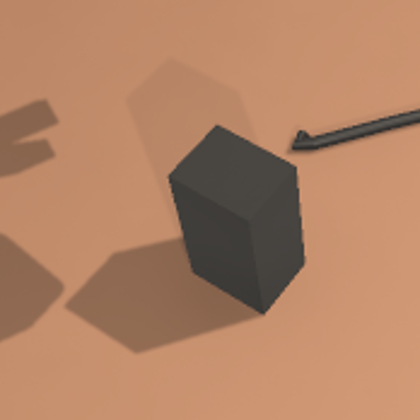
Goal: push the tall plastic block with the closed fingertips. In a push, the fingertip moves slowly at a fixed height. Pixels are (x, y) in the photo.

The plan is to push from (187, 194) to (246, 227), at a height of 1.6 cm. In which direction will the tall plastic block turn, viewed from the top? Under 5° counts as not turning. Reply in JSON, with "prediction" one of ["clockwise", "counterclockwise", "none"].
{"prediction": "clockwise"}
